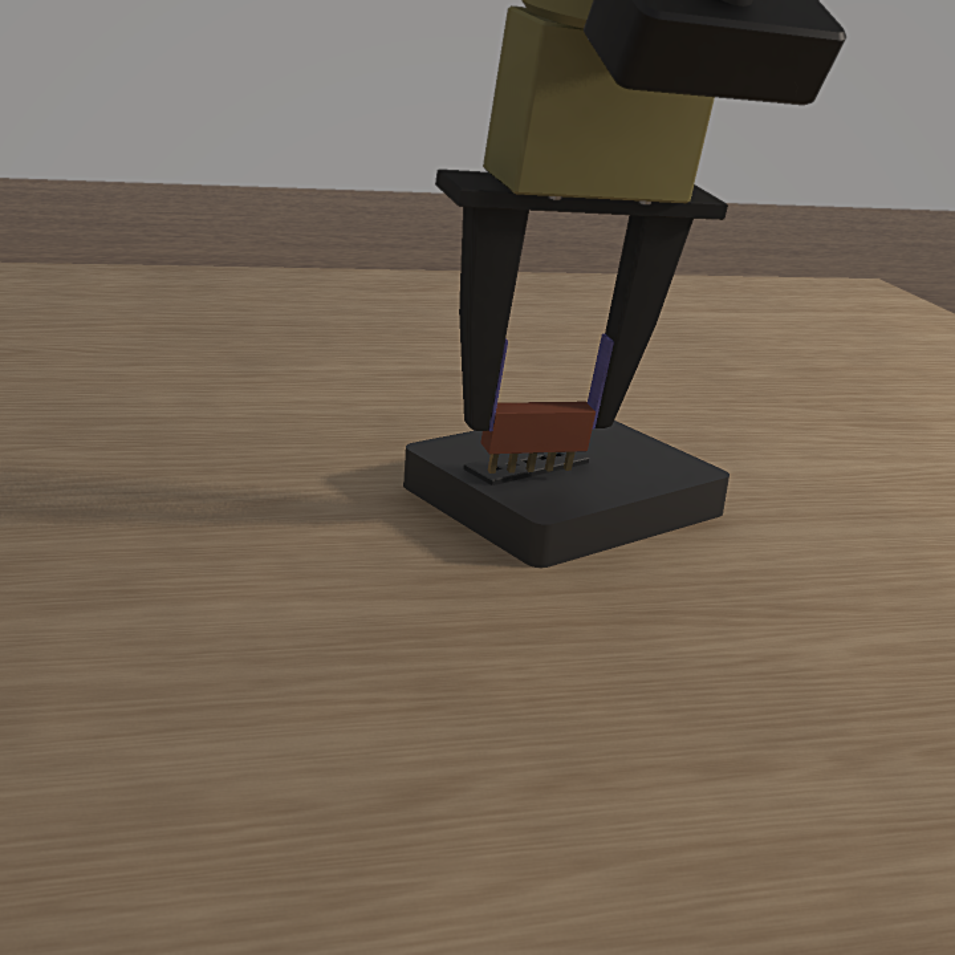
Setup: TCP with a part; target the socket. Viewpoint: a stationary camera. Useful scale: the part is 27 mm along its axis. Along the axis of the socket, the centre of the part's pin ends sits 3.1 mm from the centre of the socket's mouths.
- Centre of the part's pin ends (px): (529, 470)
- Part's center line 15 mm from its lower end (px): (536, 435)
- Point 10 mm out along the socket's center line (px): (530, 437)
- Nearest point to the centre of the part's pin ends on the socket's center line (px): (528, 453)
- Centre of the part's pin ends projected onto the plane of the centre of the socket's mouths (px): (529, 477)
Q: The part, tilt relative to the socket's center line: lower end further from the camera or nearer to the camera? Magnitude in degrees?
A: 5° further
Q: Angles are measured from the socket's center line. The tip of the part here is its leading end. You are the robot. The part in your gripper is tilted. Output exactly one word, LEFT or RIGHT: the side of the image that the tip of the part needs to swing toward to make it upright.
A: RIGHT
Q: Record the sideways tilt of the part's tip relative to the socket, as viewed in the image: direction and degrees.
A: Left, 5°
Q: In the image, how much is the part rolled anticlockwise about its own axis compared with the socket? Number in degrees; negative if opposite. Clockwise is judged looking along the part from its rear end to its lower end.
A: -17
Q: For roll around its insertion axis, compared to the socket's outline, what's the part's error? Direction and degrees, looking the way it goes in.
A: Clockwise 17°
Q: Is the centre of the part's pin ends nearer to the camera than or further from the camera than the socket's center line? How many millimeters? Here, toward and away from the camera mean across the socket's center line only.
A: 18 mm nearer
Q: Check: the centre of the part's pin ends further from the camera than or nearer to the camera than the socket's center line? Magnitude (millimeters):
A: 18 mm nearer
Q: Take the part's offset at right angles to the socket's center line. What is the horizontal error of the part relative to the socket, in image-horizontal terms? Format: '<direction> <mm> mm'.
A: right 1 mm
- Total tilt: 7°
